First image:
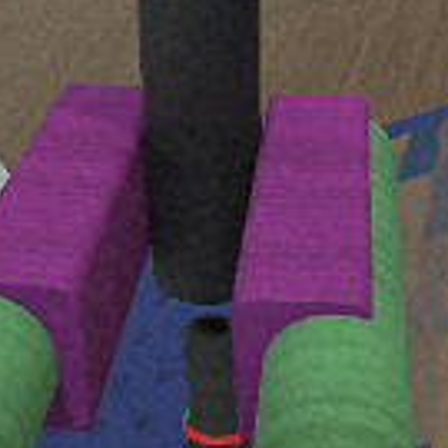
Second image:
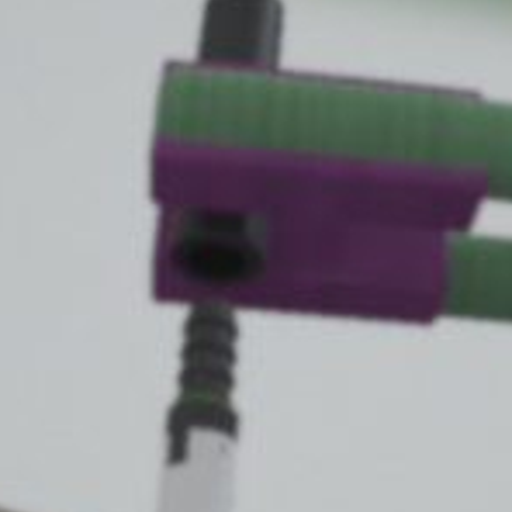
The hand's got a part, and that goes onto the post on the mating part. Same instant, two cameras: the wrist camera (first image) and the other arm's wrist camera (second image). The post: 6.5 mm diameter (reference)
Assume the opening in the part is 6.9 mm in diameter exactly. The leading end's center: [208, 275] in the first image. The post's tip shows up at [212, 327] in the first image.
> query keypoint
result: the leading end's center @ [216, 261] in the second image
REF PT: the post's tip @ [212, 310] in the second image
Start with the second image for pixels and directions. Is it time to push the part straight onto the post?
Yes. It's lined up and straight, so slide it straight on.
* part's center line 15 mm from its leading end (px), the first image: [202, 139]
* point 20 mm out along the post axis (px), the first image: [204, 151]
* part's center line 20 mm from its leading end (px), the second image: [231, 125]
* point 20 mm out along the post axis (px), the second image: [226, 166]
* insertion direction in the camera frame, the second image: [-0.02, 0.87, -0.49]
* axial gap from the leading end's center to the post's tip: 6 mm
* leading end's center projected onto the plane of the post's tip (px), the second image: [212, 310]
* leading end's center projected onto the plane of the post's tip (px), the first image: [211, 327]
